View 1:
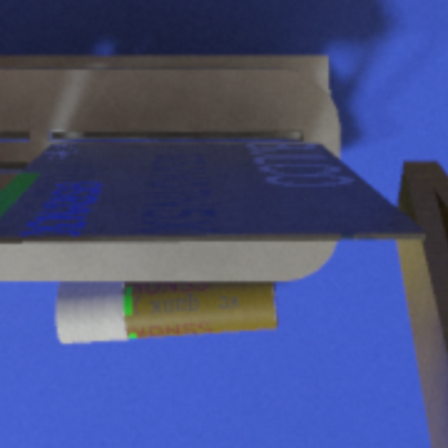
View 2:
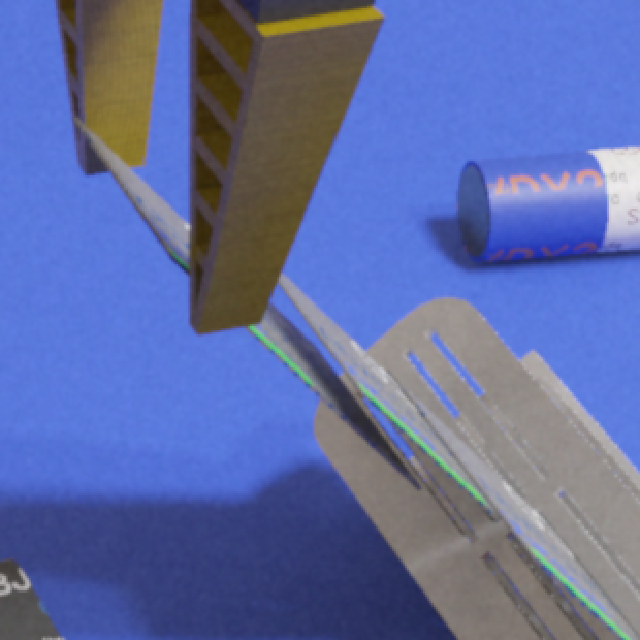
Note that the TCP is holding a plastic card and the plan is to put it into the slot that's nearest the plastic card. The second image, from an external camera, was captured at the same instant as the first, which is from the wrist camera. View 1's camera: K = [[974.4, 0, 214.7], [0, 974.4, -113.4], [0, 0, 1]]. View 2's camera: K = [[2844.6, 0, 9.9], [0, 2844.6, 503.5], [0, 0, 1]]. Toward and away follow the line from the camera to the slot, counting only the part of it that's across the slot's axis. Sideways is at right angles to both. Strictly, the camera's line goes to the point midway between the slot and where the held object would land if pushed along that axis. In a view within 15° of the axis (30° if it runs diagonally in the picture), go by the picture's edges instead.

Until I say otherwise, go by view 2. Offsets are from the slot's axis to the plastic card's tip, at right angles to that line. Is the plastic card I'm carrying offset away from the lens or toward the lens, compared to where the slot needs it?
It's offset away from the lens.
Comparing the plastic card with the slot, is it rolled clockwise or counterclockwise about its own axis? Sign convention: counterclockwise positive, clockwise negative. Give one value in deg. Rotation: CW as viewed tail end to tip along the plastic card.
0
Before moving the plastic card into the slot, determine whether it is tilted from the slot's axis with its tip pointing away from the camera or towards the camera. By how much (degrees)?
2° towards
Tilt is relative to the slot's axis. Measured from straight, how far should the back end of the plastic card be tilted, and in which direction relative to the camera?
2°, toward the camera
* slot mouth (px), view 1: (176, 135)
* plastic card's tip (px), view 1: (186, 145)
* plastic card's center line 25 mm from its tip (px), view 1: (187, 162)
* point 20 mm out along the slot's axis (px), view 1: (172, 147)
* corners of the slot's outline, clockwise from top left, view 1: (54, 132), (297, 132), (297, 139), (54, 139)
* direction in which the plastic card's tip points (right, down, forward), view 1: [-0.04, 0.14, 0.99]
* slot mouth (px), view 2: (415, 464)
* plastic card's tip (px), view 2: (366, 416)
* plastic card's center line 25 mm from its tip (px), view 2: (299, 353)
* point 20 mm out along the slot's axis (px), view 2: (365, 417)
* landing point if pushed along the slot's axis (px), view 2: (409, 456)
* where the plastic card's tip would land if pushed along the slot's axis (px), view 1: (188, 135)
